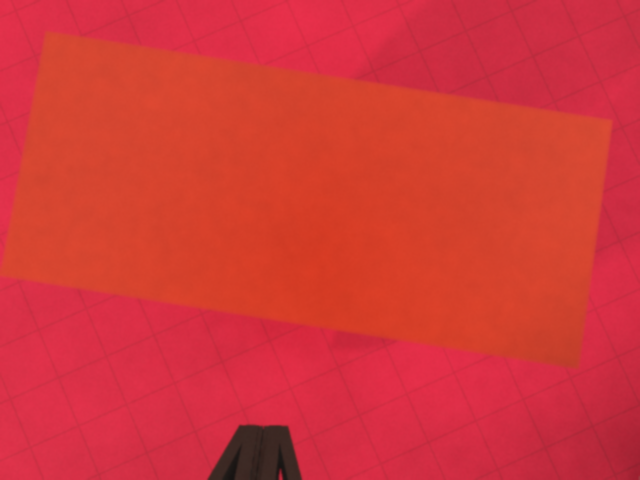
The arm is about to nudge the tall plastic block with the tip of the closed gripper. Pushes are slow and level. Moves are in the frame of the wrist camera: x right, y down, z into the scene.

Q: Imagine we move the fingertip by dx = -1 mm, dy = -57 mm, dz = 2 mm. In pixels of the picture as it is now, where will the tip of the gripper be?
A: [260, 197]

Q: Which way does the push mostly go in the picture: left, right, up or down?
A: up

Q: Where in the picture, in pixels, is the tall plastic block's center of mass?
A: [314, 231]

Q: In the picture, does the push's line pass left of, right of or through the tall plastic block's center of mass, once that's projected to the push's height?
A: Left of it

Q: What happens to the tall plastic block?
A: It slides, and turns clockwise by about 45° (seen from above).

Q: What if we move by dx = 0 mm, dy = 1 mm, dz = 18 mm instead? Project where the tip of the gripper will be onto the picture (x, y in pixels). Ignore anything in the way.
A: [271, 412]
